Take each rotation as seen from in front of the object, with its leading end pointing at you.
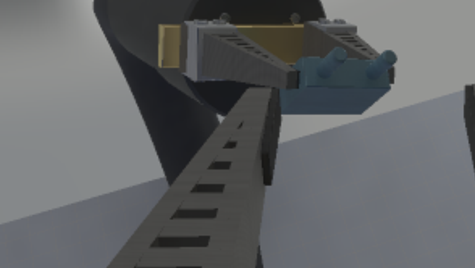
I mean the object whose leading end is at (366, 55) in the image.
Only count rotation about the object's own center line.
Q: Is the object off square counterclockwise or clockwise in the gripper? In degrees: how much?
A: Clockwise, 5°
